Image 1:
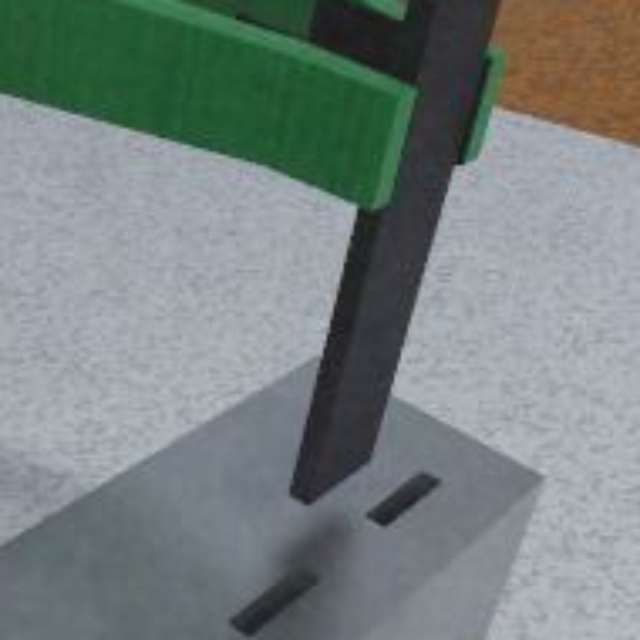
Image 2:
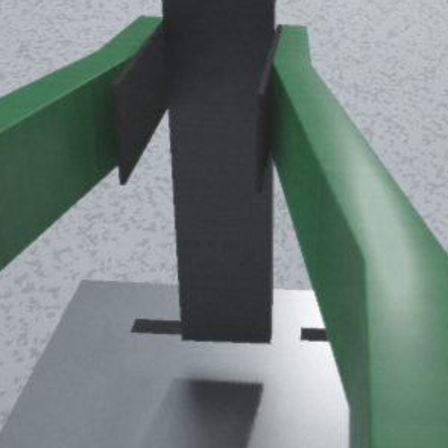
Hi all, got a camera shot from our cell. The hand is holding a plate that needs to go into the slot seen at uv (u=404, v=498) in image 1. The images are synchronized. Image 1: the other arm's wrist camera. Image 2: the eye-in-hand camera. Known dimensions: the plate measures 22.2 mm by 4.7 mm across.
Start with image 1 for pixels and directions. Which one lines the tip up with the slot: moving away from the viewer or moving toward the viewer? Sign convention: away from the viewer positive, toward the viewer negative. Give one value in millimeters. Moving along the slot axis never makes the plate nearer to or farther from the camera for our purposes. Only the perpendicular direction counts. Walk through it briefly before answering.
Image 1: tip at (330, 478), slot at (404, 498)
Image 2: tip at (227, 336), slot at (175, 327)
Let g be the gap along the axis, d the offset away from image 1's camera, and s the offset to the right in image 1
s ≈ -15.2 mm
In image 1 it looks -0.4 mm out along the axis: 0.81 g + 0.58 d + 0.02 s = -0.4
In image 2 it looks 12.7 mm across the axis (right is positive): -0.99 d - 0.15 s = 12.7
Solving: g = 7.4 mm, d = -10.5 mm
Final answer: 10.5
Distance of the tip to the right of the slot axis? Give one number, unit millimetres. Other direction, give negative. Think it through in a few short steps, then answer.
Tip at (330, 478), slot at (404, 498)
Gap along the axis ≈ 7.3 mm
Pushed straight in, it lands at (322, 507)
Its miss has a component of 76.0 px to the left
Scale that way ≈ 5.02 px/mm
Offset = 76.0 / 5.02 = 15.1 mm
Final answer: -15.1
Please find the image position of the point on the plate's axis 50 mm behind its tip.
(390, 249)
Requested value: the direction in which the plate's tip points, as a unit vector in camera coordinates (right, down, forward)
[-0.16, 0.78, 0.60]
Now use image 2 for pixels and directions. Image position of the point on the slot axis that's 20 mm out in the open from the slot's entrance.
(172, 267)
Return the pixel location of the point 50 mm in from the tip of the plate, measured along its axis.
(223, 164)
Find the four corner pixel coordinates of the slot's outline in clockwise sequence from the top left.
(135, 318), (219, 322), (215, 336), (130, 332)
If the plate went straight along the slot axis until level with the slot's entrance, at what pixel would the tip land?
(228, 357)
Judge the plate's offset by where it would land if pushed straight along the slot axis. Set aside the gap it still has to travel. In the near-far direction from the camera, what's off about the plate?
It's too near the camera.
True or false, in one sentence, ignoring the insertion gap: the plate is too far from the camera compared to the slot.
False, it is not too far from the camera.
